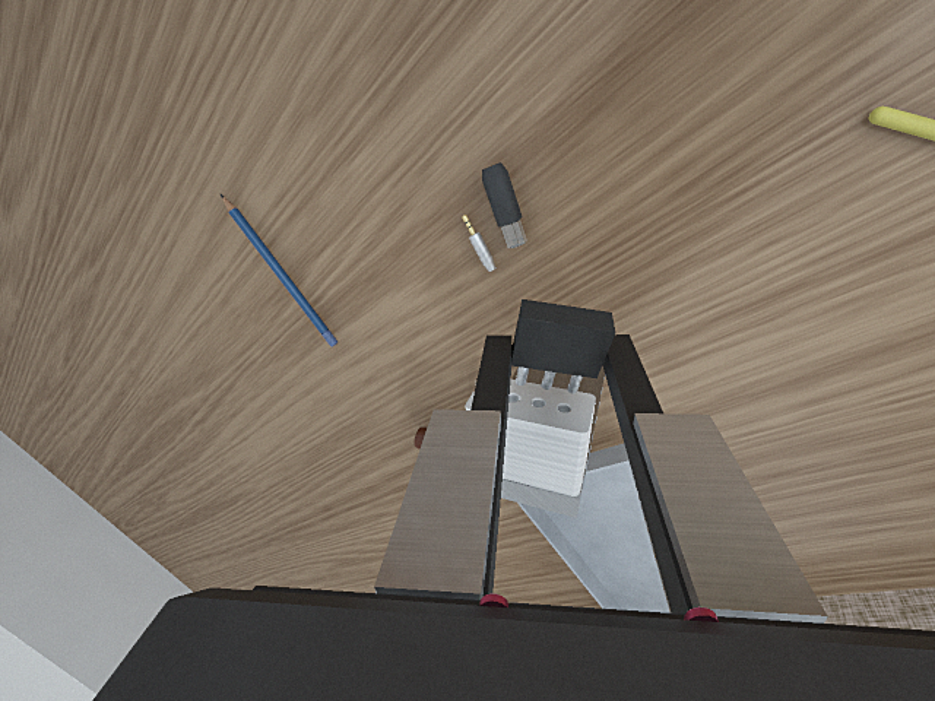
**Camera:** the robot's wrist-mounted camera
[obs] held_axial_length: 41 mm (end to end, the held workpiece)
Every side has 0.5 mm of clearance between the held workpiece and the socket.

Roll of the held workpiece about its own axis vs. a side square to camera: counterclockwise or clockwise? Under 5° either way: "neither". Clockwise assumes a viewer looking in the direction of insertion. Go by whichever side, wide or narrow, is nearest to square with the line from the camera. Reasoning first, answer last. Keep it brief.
Across its leading end, its midline runs from [515, 381] to [576, 390]
Square to the camera, that would run from [516, 377] to [576, 395]
So it's rolled about 12° counterclockwise
So: counterclockwise
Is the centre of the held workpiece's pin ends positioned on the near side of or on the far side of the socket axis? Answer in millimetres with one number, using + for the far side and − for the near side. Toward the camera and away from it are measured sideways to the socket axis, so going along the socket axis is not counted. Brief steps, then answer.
Leading end at [546, 386], socket at [538, 402]
Gap along the axis ≈ 5.9 mm
Pushed straight in, it lands at [545, 396]
Its miss has a component of 6.9 px to the far side
Scale that way ≈ 1.32 px/mm
Offset = 6.9 / 1.32 = 5.2 mm
So: +5.2
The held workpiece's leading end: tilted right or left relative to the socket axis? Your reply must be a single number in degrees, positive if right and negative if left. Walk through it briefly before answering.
Leading end at [546, 386]
30 mm back along its center line: [561, 336]
If it were straight, that would be at [550, 328]
The difference has a component of 11.0 px right
At about 2.42 px/mm, that's 11.0 / 2.42 = 4.5 mm
Its tail end leans asin(4.5 / 30) = 9° that way, so its leading end points left
So: -9
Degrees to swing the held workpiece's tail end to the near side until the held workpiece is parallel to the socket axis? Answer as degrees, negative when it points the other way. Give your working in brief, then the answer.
If it were straight, the held workpiece would be seen about 54° from end-on
It's seen about 45° from end-on
Its tail end leans 54 - 45 = 9° to the near side, so its leading end points to the far side
So: -9
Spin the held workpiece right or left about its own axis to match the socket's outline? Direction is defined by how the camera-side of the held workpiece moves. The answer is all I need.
left
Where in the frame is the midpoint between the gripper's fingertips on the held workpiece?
[556, 345]
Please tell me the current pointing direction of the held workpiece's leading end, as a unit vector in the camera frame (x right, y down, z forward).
[-0.11, 0.73, 0.68]
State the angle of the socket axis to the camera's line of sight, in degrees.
52°
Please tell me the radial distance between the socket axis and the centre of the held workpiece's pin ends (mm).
6.1 mm
